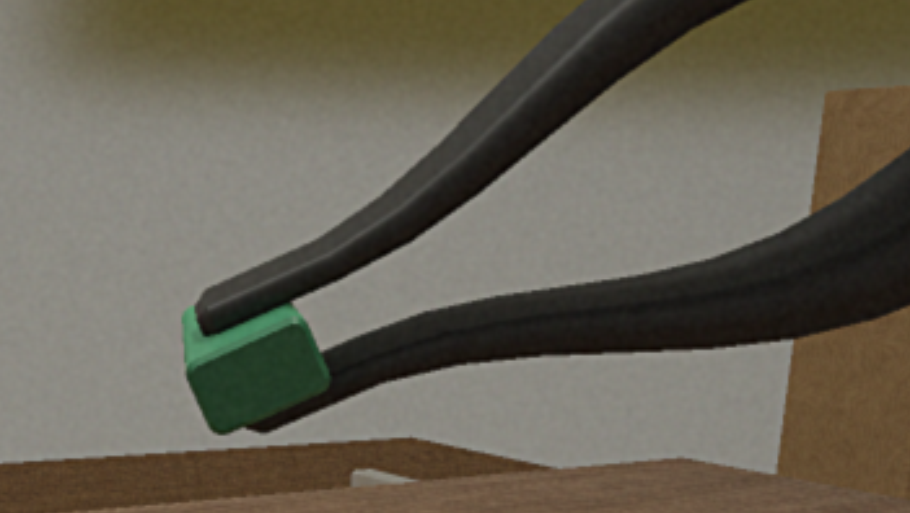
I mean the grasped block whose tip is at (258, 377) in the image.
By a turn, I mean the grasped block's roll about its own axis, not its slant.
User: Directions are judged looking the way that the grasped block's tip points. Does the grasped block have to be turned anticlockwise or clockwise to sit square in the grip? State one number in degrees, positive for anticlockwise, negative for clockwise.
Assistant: 0.0

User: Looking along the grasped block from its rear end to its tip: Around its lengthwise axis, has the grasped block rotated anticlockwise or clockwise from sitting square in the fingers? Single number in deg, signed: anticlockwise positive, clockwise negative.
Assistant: 0.0
